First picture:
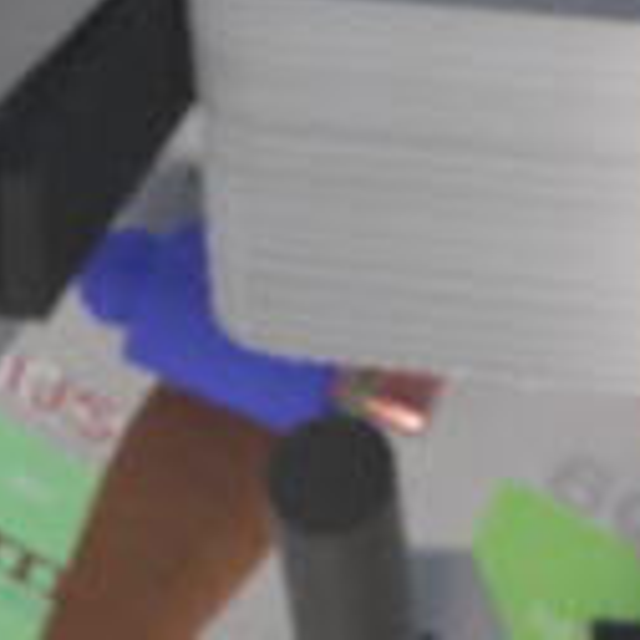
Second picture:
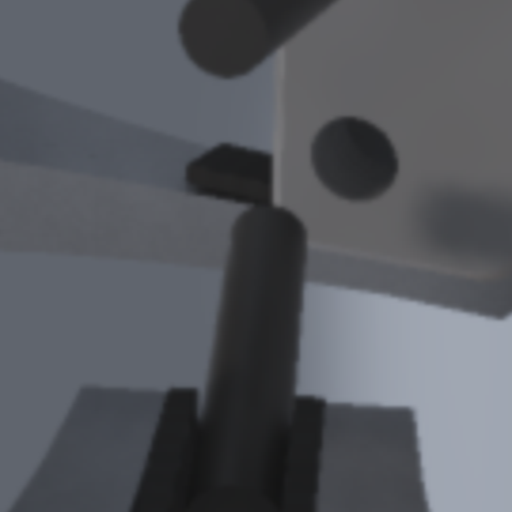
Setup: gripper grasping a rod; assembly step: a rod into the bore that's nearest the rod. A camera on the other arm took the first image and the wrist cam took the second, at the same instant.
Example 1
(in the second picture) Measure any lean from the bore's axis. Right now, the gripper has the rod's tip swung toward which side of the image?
Left
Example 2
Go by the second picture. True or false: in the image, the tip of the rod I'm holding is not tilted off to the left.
False
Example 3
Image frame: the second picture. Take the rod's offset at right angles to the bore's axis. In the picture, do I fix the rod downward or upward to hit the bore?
Fix it upward in the picture.
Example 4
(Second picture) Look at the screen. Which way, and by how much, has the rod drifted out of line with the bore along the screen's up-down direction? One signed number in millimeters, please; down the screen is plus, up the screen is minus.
+4.5 mm
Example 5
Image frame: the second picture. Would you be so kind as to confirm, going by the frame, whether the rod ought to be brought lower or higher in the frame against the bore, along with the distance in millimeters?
Higher, 4.5 mm
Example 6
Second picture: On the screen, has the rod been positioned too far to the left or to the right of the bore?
It has been positioned too far to the left.
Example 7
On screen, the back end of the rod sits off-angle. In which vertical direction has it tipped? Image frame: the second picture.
Down
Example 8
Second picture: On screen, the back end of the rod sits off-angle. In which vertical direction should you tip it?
Up
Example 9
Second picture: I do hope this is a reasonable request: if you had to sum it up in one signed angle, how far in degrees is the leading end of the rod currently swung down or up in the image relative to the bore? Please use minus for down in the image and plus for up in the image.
+3°
